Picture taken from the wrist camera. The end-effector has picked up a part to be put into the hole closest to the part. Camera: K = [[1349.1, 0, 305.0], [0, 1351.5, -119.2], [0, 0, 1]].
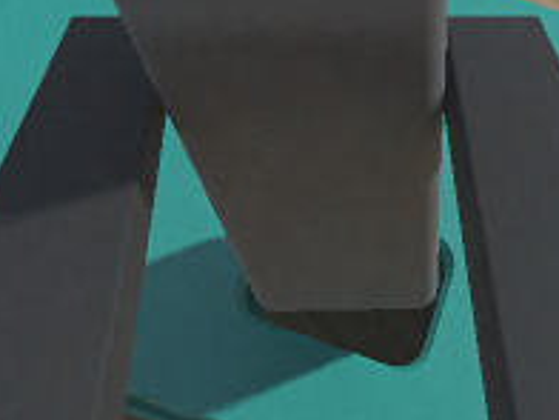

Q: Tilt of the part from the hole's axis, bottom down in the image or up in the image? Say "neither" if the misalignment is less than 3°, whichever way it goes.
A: neither
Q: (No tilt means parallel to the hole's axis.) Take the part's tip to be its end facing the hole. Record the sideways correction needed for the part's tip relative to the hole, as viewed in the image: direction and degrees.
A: Left, 2°
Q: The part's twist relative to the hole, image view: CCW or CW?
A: CCW
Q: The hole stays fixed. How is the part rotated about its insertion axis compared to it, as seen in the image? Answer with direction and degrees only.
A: counterclockwise 20 degrees
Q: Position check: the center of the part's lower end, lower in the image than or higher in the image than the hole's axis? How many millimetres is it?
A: Higher, 0.9 mm
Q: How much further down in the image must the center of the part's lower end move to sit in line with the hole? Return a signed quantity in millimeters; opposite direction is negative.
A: +0.9
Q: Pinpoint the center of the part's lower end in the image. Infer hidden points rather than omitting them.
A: (345, 250)
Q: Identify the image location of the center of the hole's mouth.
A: (345, 277)
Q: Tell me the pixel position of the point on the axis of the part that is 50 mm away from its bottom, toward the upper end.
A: (301, 31)
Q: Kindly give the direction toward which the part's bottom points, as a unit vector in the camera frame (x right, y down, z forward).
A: [0.08, 0.49, 0.87]
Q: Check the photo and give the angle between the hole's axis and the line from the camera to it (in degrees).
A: 13°
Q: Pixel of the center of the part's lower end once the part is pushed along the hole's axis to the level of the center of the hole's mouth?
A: (346, 267)
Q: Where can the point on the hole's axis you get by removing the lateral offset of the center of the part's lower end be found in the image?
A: (344, 260)
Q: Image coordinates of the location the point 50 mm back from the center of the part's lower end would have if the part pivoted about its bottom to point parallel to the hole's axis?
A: (332, 29)
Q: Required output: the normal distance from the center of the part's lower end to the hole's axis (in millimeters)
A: 0.9 mm
